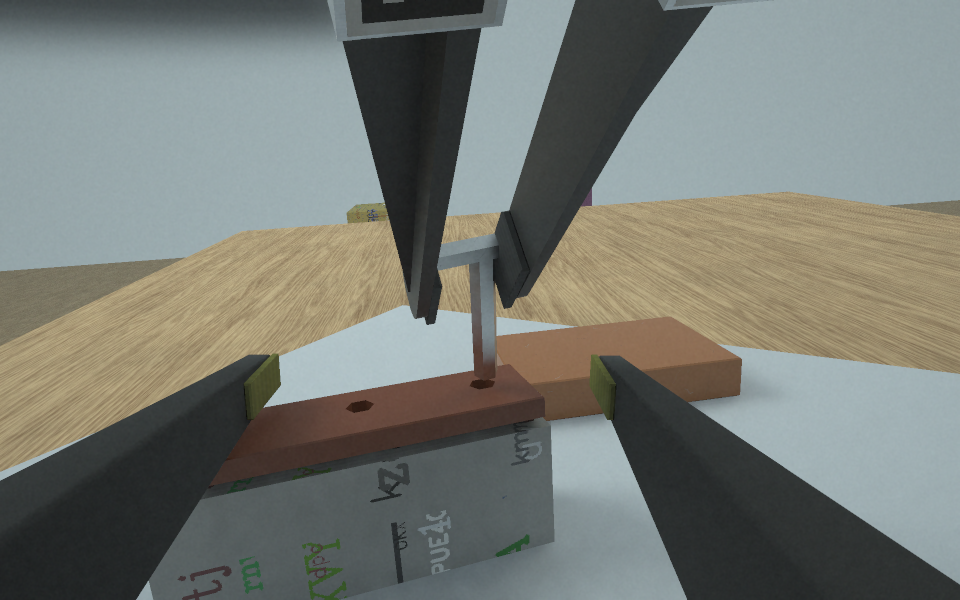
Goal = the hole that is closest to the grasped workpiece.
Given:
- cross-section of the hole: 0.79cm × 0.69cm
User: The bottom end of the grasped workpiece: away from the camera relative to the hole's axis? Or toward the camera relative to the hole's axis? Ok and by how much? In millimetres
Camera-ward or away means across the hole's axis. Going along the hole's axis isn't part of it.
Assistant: 1.4 mm toward

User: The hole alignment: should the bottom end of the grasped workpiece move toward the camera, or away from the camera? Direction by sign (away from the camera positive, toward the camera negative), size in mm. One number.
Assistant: 1.4

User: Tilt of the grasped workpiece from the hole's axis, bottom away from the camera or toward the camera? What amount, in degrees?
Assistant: 19° away

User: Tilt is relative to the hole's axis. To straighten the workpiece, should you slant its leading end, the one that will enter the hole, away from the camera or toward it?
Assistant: toward

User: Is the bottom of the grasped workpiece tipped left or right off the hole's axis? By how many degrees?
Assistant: 1° left

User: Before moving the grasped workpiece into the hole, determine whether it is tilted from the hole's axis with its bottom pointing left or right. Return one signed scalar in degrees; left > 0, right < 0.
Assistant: 1

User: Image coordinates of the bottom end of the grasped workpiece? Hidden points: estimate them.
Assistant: (485, 373)

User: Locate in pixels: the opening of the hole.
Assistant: (482, 383)

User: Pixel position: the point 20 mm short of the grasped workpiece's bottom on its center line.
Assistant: (483, 317)

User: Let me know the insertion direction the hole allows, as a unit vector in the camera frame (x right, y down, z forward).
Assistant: [0.06, 0.96, 0.26]

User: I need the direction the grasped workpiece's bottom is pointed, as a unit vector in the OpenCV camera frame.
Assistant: [0.04, 0.83, 0.56]

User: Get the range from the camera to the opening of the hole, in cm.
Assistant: 17.4 cm

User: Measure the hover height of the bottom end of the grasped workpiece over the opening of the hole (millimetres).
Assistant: 3.7

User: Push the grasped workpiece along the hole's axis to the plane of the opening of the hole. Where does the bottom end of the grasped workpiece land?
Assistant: (486, 385)

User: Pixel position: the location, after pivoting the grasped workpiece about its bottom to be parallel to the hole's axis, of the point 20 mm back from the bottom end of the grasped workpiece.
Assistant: (481, 306)
